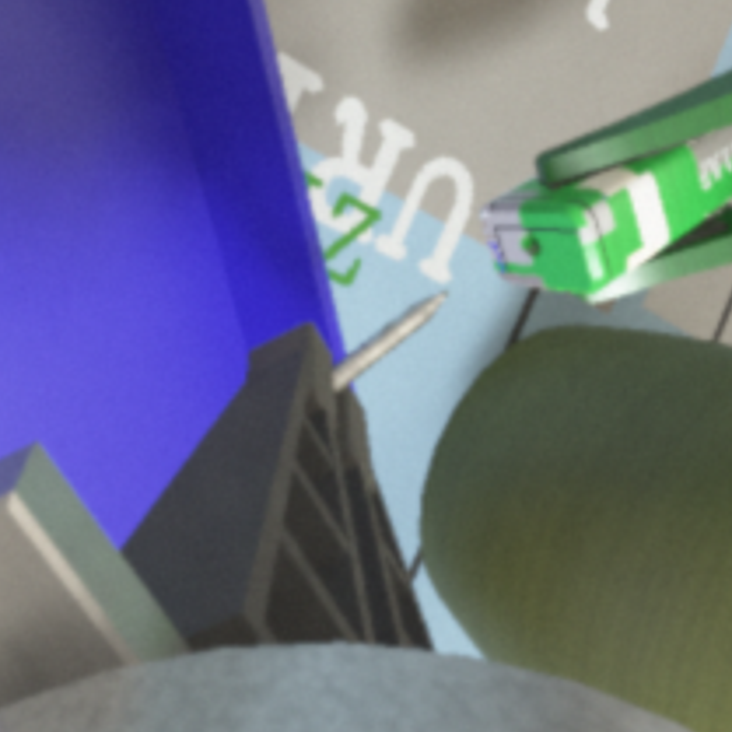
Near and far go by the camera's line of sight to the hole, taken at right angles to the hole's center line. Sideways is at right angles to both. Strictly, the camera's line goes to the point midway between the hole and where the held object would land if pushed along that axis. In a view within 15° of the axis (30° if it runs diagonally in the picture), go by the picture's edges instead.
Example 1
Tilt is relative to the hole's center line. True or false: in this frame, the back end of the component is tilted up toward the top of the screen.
False
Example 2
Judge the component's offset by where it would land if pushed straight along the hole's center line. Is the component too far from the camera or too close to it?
Too far from the camera, by 5 mm.
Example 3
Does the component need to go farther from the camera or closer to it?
Closer to the camera, by 5 mm.
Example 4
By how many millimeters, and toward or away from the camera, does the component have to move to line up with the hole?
5 mm toward the camera.
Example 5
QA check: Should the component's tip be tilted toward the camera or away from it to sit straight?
The tip should be tilted 12.8° away from the camera.
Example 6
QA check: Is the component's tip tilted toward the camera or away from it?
The tip is tilted 12.8° toward the camera.
